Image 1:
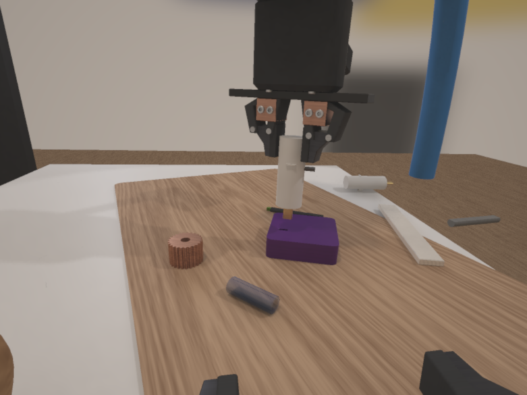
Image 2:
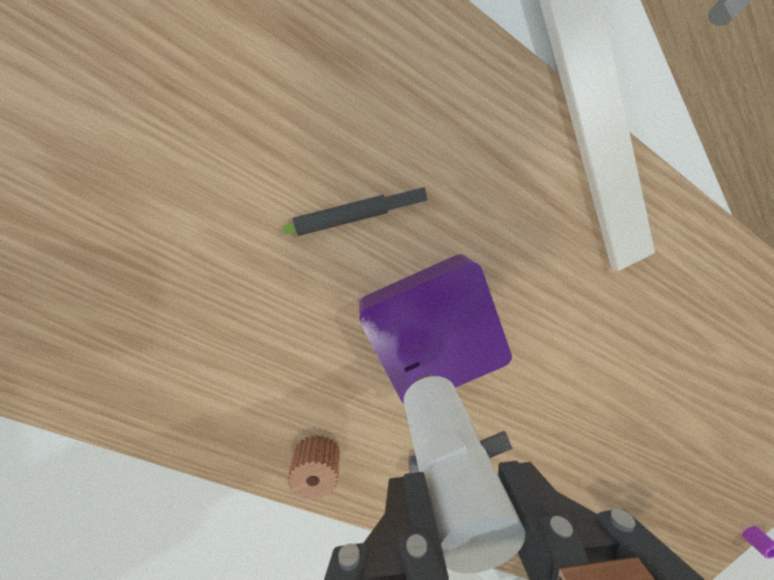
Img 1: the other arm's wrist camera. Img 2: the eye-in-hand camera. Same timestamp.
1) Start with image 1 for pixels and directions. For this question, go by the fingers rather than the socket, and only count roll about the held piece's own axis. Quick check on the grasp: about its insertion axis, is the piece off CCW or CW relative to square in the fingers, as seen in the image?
CCW
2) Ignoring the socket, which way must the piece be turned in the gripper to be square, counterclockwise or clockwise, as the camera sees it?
It must be turned clockwise in the gripper.
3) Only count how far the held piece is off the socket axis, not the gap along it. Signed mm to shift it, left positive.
3.1 mm
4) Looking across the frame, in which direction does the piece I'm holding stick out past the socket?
To the right.
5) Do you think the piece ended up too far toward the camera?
Yes
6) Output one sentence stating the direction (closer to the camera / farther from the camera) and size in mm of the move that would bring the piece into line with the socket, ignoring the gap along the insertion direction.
Move it 0.9 mm farther from the camera.
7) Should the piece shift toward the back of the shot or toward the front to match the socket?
Toward the back
